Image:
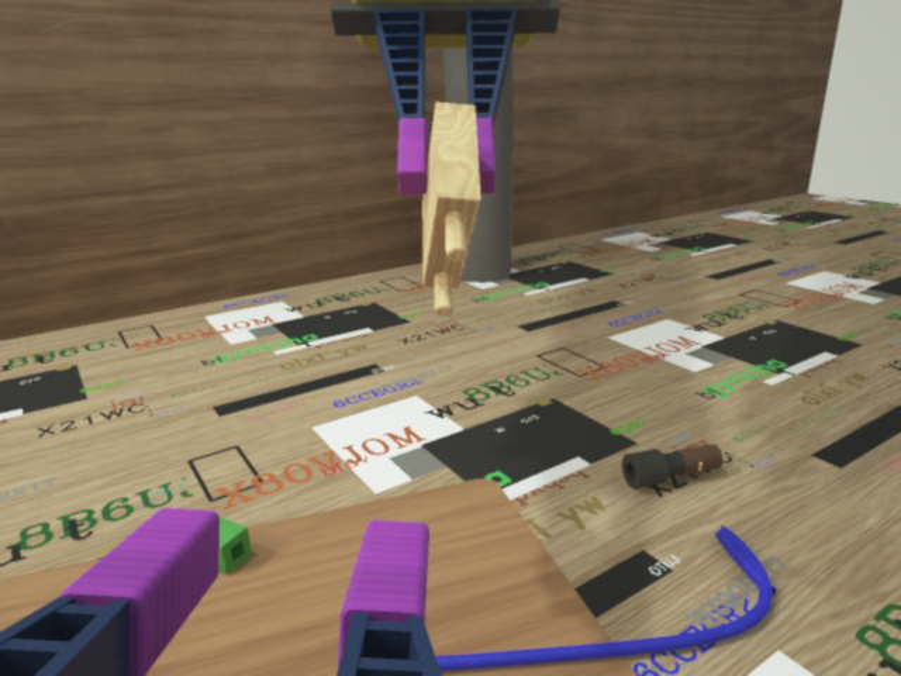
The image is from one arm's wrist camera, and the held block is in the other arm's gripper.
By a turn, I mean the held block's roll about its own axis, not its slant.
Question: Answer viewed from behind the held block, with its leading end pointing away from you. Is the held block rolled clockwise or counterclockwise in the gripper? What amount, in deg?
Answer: 8° counterclockwise
